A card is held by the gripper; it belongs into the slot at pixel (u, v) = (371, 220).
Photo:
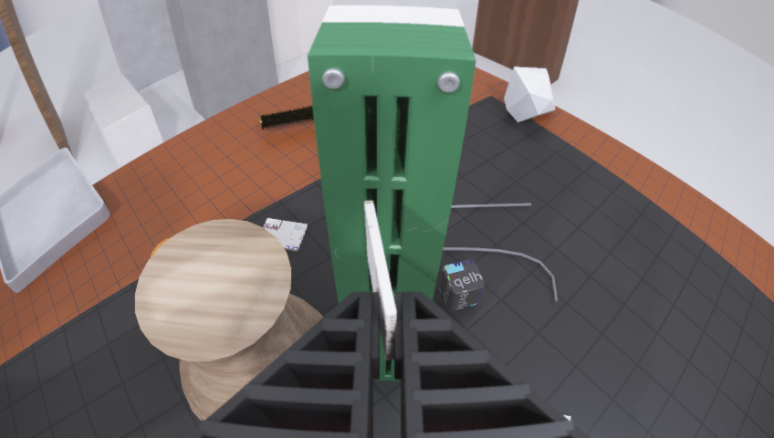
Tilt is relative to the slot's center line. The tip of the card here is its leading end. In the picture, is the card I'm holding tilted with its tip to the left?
Yes
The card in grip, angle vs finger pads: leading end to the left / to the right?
left
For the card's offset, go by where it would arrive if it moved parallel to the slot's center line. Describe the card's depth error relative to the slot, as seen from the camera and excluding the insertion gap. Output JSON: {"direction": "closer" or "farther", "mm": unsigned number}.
{"direction": "closer", "mm": 6.2}
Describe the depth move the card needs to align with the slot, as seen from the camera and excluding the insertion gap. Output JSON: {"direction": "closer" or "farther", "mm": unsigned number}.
{"direction": "farther", "mm": 6.2}
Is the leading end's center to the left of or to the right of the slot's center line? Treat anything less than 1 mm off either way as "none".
none
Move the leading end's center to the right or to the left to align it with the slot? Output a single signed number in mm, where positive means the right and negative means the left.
0.3
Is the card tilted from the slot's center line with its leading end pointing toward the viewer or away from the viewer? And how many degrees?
1° away
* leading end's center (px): [369, 232]
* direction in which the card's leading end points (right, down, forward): [-0.17, -0.73, 0.66]
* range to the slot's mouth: 12.2 cm
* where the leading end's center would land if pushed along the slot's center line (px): [371, 205]
